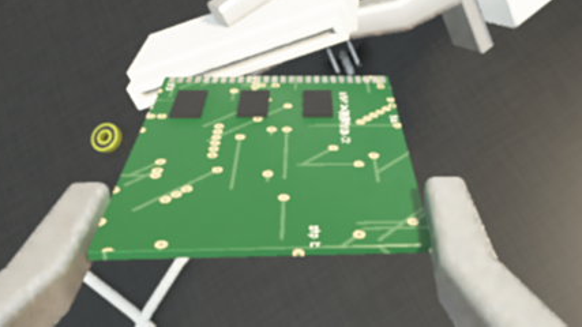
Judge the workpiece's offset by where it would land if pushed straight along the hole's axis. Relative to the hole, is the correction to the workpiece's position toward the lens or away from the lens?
Away from the lens
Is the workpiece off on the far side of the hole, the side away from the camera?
No
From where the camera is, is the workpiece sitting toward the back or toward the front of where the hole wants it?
front
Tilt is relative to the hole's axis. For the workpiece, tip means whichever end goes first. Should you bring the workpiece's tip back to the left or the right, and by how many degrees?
The right, 3°
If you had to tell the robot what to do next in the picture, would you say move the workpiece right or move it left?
I'd say move it left.
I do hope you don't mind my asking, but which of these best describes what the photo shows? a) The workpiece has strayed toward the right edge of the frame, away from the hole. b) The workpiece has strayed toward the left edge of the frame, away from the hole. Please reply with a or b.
a
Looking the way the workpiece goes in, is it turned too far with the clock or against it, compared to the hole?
With it
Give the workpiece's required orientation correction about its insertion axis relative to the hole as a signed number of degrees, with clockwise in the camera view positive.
-24°
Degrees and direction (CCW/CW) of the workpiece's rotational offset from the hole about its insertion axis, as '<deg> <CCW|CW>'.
24 CW
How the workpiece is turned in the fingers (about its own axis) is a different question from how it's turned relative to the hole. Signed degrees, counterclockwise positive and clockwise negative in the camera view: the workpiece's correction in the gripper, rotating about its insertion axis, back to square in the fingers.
2°
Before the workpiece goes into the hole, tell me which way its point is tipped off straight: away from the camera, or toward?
Away
